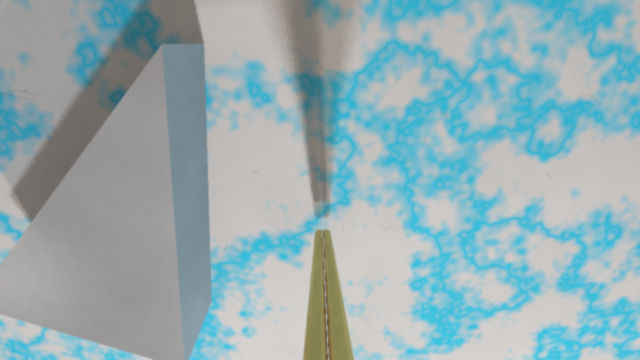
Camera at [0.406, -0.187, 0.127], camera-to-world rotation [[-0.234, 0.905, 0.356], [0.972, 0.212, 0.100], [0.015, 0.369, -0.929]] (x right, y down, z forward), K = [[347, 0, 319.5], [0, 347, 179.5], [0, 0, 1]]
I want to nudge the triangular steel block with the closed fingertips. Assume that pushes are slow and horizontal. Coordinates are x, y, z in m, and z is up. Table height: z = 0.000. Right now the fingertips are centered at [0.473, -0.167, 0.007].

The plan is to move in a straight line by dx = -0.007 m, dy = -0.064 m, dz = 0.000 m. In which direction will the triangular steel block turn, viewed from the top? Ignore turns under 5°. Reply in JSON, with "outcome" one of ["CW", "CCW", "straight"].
{"outcome": "CCW"}

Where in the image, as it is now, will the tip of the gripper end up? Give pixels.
[158, 182]

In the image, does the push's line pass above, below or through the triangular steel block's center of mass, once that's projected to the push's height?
Above it
